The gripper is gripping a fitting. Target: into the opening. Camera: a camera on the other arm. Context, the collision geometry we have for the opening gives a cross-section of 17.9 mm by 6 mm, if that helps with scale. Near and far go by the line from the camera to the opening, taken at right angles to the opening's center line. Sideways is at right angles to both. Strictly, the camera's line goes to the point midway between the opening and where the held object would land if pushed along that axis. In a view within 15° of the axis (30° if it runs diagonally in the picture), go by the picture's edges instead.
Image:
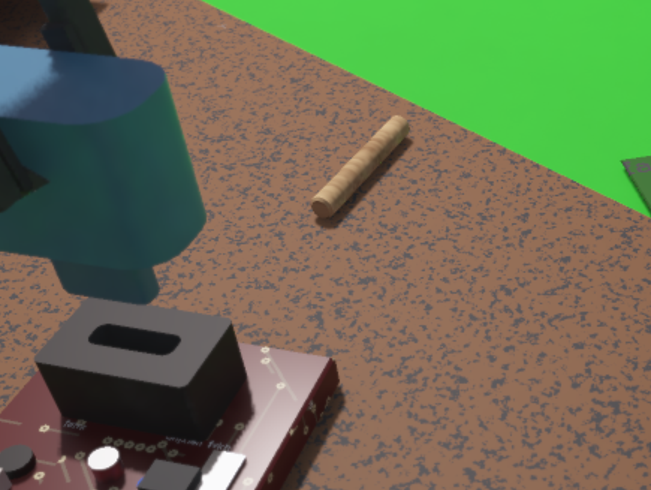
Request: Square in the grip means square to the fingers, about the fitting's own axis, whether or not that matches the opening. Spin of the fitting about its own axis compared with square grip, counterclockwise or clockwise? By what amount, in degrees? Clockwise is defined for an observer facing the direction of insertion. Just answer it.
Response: 0°
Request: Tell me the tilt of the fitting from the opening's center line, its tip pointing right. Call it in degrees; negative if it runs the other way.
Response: 0
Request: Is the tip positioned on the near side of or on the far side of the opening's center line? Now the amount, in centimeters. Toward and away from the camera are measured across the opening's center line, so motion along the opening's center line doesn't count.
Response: 1.14 cm to the near side
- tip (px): [112, 291]
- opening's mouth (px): [134, 339]
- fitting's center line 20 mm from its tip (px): [71, 187]
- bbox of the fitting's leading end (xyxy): [63, 276, 162, 306]
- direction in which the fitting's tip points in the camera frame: [0.02, 0.72, 0.69]
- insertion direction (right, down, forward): [0.02, 0.72, 0.69]
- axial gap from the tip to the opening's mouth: 1.96 cm
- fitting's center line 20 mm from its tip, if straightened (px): [71, 187]
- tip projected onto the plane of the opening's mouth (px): [146, 376]
